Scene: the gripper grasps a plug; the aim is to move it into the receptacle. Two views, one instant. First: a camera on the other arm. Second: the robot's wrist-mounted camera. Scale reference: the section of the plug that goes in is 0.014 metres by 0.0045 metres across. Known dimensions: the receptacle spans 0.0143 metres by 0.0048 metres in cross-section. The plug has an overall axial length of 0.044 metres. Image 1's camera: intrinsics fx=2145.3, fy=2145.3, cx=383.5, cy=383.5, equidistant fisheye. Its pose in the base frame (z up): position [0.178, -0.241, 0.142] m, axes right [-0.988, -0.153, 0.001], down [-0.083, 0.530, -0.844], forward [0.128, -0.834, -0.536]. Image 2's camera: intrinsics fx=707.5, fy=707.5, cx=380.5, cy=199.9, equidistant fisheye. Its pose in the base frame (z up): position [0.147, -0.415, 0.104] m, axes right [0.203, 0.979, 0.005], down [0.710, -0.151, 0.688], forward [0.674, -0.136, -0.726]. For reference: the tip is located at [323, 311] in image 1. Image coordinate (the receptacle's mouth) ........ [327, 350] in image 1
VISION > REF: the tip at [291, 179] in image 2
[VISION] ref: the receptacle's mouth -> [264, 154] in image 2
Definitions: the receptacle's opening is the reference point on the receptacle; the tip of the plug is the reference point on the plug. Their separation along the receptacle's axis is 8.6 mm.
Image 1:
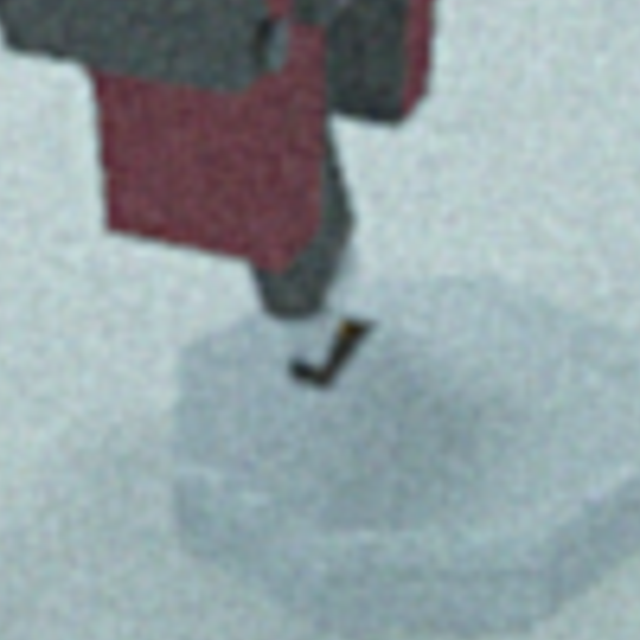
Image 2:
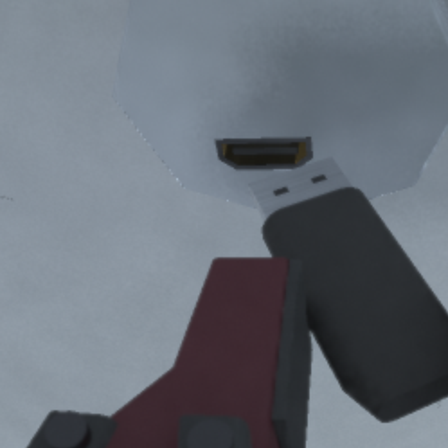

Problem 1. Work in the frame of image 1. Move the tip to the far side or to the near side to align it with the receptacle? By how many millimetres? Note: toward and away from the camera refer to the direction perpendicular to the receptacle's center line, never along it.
far side, 5.8 mm
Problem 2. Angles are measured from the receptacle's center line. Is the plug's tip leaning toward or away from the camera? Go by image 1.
It's leaning away from the camera.
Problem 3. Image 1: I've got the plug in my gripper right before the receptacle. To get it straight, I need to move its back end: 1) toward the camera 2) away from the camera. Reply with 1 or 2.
2
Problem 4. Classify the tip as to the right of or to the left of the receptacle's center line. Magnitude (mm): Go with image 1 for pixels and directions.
left, 0.4 mm
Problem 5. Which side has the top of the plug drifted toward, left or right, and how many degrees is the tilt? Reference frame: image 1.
Left, 9°
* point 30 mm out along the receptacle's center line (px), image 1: [324, 115]
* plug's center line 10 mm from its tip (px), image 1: [308, 259]
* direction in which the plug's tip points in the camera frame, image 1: [0.14, 0.54, 0.83]
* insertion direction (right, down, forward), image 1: [0.00, 0.84, 0.54]
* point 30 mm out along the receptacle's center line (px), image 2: [240, 292]
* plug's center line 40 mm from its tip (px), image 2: [410, 373]
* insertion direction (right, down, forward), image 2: [0.00, -0.69, 0.73]
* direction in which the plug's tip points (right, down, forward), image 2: [-0.44, -0.61, 0.66]
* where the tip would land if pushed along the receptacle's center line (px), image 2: [296, 145]
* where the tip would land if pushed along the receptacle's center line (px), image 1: [324, 377]
